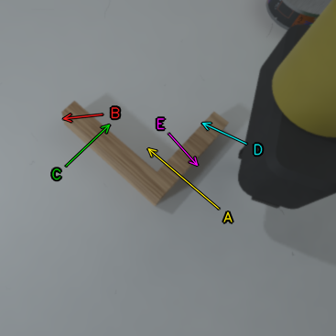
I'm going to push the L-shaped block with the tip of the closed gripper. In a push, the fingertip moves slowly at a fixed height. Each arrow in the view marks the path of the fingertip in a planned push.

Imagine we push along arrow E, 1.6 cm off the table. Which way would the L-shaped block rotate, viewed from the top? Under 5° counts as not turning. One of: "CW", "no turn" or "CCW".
CW
